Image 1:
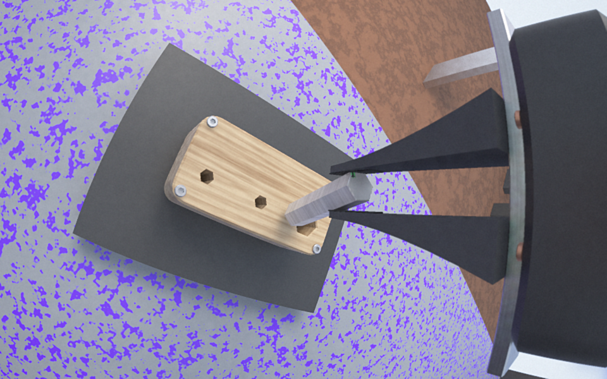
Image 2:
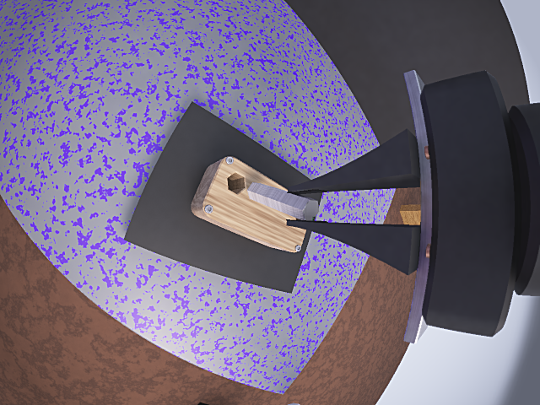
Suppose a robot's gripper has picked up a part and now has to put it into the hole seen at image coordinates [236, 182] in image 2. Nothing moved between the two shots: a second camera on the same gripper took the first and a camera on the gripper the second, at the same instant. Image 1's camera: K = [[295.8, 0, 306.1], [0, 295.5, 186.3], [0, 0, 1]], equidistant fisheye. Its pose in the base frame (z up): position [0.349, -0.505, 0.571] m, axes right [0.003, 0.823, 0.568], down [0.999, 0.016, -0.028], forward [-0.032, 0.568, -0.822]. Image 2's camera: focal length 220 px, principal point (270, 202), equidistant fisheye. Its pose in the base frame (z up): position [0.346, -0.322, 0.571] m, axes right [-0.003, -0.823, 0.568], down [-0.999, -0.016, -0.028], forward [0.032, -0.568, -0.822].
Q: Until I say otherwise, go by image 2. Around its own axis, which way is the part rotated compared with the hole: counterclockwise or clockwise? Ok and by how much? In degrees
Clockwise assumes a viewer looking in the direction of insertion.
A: counterclockwise, 21°
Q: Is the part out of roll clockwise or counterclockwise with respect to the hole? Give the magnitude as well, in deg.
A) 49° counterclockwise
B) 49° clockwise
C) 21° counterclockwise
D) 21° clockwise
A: C
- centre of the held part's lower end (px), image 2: (254, 190)
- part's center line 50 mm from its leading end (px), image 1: (345, 192)
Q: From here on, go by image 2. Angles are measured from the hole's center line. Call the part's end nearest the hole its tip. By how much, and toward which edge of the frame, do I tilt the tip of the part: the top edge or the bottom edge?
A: 15° toward the bottom edge
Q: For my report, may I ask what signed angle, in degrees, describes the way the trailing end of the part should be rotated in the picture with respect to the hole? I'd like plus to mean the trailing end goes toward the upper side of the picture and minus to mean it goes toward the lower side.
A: +15°
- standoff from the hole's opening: 6.4 mm
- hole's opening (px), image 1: (306, 223)
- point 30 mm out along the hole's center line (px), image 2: (256, 178)
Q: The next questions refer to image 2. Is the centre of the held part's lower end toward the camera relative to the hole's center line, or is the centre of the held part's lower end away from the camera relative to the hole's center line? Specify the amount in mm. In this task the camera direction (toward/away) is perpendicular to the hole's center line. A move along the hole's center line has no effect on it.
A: away, 11.2 mm
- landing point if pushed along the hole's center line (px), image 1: (289, 214)
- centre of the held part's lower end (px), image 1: (295, 215)
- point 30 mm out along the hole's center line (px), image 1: (337, 227)
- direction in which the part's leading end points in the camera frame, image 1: [-0.50, 0.29, 0.82]
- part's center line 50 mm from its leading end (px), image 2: (298, 206)
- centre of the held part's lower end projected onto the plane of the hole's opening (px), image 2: (250, 191)
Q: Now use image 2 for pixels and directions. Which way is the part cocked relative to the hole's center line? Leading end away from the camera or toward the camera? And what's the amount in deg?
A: 0°
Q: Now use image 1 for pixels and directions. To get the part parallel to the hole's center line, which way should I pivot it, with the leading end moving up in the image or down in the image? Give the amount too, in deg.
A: up, 14°
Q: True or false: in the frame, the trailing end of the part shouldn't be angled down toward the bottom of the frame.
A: False
